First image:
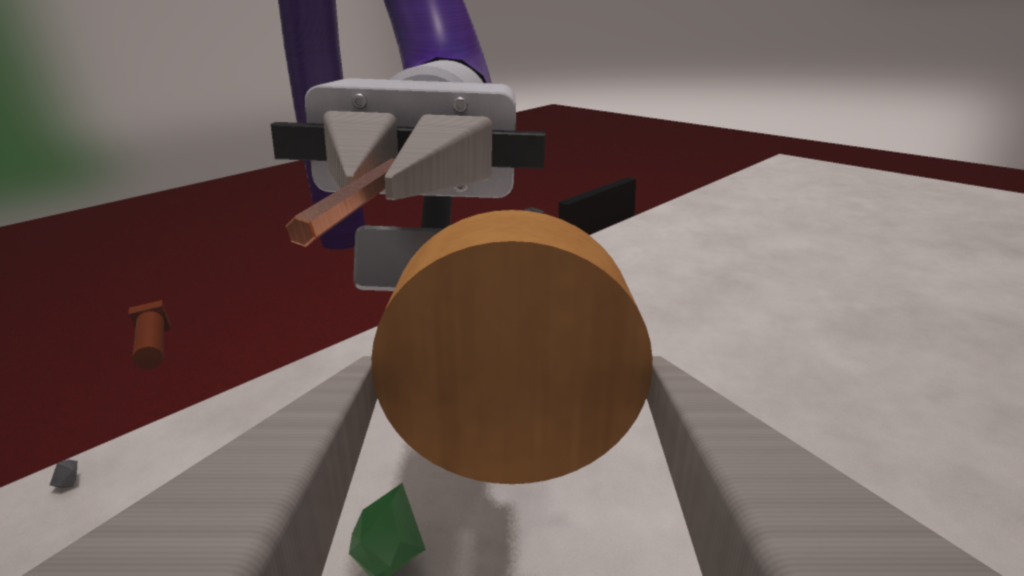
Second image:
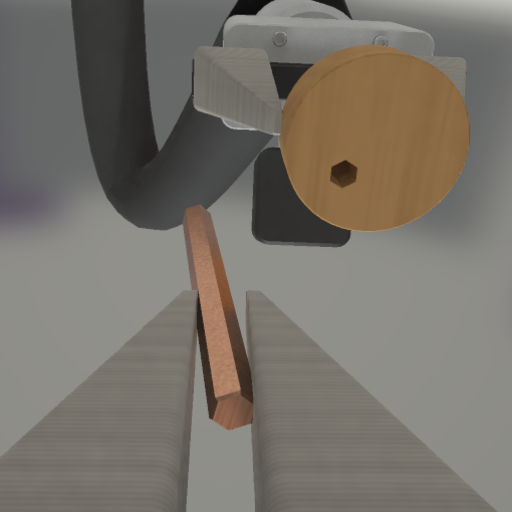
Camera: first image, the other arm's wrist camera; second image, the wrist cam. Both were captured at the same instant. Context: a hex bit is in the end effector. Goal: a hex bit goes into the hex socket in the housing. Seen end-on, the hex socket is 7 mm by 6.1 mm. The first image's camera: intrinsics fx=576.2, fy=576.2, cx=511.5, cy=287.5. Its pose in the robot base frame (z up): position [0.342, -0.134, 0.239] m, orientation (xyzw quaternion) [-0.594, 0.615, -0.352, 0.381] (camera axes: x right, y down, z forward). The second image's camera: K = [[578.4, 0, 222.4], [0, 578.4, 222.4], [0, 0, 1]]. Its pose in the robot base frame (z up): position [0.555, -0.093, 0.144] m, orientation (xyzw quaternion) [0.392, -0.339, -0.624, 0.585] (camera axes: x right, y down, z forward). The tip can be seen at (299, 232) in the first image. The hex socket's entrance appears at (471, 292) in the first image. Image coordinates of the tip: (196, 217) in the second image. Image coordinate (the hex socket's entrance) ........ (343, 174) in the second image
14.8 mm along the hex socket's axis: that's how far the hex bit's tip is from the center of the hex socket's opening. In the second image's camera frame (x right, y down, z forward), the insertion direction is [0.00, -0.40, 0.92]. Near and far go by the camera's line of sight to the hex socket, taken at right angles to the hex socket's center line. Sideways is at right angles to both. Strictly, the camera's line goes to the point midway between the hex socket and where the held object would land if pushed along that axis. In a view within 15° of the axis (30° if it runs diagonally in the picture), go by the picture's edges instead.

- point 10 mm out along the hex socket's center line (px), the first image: (475, 270)
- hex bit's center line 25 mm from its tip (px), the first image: (349, 199)
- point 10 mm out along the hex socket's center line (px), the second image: (352, 188)
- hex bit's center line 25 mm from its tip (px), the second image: (207, 272)
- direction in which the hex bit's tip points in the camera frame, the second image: [-0.12, -0.40, 0.91]
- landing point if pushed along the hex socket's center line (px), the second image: (199, 192)
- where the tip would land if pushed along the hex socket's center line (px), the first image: (270, 258)
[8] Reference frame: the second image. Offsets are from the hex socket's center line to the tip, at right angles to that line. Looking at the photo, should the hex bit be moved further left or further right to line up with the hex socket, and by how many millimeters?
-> Further right, 34 mm
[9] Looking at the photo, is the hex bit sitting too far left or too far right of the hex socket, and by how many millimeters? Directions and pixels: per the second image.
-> Too far left, 34 mm
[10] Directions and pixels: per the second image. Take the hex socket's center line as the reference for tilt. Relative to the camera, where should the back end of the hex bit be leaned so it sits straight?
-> Toward the camera
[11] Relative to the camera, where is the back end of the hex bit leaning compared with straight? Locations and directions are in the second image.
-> Away from the camera
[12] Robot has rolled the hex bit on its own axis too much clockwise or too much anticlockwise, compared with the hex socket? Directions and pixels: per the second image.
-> clockwise
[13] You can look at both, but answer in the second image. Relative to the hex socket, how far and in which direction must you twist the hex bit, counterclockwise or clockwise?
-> Twist it 12° counterclockwise.
